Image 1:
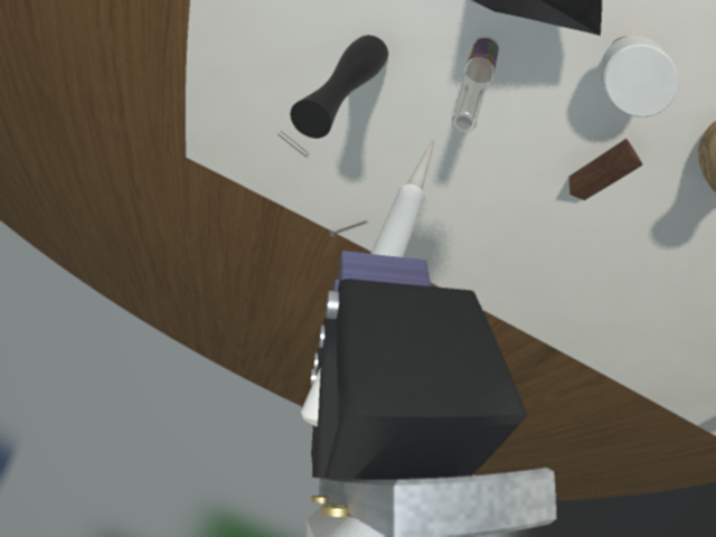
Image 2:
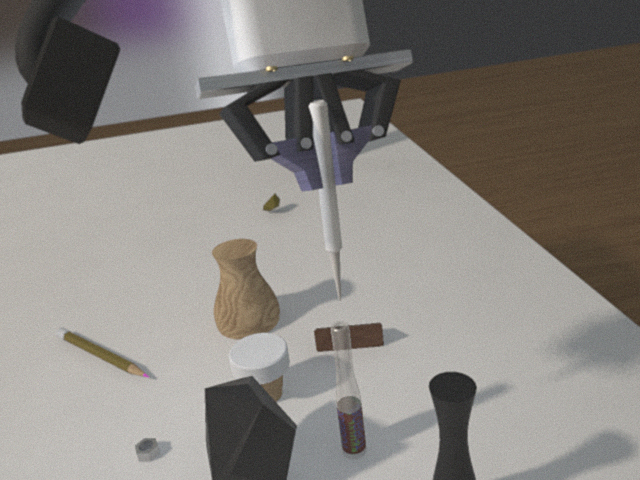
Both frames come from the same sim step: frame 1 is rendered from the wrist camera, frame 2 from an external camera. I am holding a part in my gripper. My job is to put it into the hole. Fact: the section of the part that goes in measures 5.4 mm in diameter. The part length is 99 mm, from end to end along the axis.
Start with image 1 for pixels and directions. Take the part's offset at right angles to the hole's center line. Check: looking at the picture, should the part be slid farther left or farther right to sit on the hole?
Farther right
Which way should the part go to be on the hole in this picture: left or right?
right
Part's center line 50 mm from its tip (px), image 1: [390, 246]
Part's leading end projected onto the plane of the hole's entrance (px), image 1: [444, 112]
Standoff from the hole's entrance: 20.2 mm
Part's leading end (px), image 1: [433, 140]
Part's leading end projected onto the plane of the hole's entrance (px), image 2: [344, 334]
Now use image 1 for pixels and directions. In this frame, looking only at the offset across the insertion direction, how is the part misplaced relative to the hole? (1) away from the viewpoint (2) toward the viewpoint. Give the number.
2
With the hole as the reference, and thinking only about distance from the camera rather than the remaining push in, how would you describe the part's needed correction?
Further from the camera
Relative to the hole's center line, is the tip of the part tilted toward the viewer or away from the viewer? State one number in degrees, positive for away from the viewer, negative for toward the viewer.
0.0
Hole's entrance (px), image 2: [339, 325]
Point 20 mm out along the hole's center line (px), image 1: [455, 151]
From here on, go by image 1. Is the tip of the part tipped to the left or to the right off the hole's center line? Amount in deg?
0.0°
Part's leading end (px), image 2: [340, 300]
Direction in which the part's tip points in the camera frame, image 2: [0.11, 0.89, 0.43]
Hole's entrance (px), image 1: [464, 122]
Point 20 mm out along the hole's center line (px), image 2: [335, 292]
